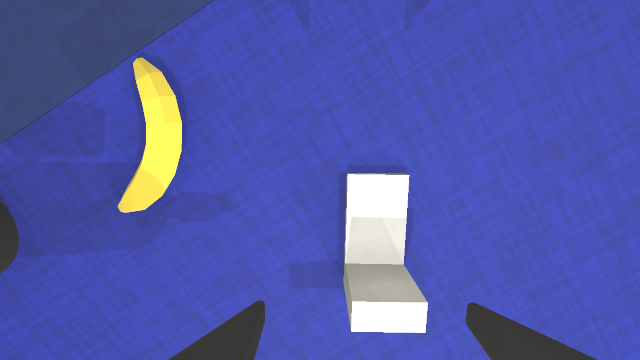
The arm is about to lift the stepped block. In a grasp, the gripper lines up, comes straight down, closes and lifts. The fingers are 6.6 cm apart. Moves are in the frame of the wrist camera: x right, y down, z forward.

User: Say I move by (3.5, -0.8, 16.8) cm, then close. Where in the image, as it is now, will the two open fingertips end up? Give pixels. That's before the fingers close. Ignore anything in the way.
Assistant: (338, 219) and (412, 220)

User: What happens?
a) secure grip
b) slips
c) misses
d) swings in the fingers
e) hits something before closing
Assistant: a

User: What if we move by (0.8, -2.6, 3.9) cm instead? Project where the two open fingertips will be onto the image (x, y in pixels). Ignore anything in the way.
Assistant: (298, 216) and (442, 218)

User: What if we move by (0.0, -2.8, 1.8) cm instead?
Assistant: (273, 218) and (444, 219)

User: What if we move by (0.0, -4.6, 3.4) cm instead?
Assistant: (279, 173) and (428, 175)
